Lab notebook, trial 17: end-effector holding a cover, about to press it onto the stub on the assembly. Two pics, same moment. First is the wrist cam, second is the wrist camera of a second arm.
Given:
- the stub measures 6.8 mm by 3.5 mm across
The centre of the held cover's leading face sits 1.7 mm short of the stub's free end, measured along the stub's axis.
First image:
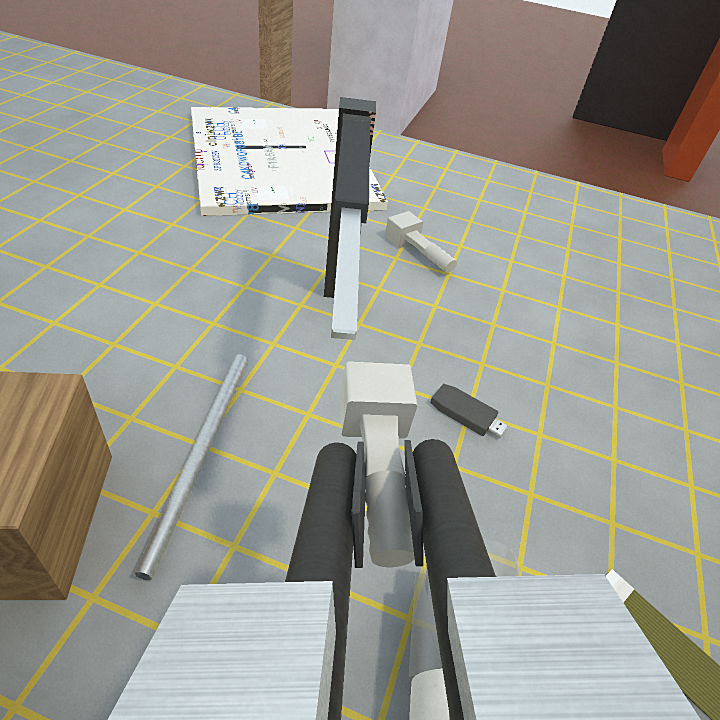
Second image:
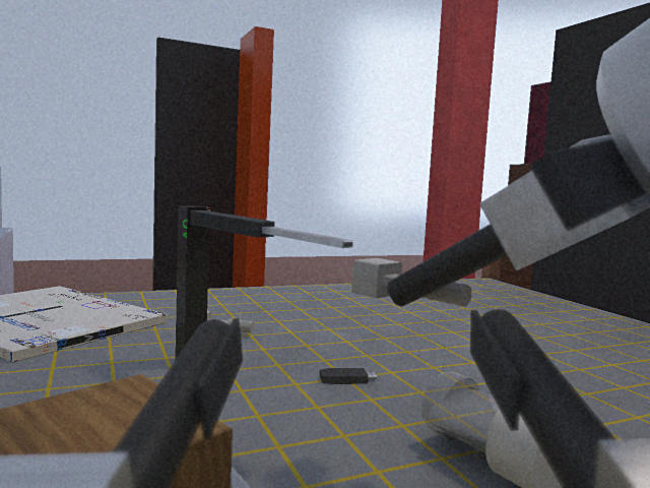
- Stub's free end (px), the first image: (343, 335)
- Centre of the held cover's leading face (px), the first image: (374, 380)
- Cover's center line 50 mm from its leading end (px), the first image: (391, 544)
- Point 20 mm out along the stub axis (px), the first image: (340, 391)
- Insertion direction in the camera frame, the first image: [0.02, -0.71, 0.70]
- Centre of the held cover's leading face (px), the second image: (364, 274)
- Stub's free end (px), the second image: (348, 244)
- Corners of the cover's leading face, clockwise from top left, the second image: (353, 259), (377, 257), (375, 288), (350, 292)
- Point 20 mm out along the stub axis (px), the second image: (381, 250)
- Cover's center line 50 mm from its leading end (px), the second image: (458, 294)
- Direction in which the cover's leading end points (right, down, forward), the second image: [-0.74, -0.12, 0.67]
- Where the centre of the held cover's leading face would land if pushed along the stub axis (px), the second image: (362, 274)
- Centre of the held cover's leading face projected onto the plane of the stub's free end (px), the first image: (374, 376)
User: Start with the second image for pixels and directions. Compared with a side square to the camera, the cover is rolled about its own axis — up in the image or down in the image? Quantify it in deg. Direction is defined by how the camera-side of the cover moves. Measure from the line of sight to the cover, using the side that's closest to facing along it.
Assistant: Down, 12°
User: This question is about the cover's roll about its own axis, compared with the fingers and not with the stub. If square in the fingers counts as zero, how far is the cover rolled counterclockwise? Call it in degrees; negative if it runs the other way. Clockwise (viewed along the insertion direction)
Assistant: -11
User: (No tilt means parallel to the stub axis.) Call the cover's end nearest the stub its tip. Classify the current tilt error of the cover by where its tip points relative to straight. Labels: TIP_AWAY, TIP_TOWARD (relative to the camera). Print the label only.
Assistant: TIP_TOWARD
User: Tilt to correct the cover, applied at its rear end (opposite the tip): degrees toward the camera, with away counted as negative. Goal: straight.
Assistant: 4°
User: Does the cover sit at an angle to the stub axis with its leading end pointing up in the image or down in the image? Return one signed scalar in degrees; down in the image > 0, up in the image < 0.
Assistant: 1
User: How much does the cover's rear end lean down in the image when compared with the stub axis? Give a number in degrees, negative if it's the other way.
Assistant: -1
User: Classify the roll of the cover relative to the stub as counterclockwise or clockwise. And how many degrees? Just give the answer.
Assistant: Clockwise, 1°
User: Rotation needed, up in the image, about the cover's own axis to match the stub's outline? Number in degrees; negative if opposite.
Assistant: -1
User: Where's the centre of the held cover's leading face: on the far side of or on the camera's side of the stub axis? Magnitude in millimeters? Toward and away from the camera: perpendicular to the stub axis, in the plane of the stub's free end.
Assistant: Far side, 13.2 mm
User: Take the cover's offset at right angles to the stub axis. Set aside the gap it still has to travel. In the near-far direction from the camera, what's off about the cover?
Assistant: It's too far from the camera.
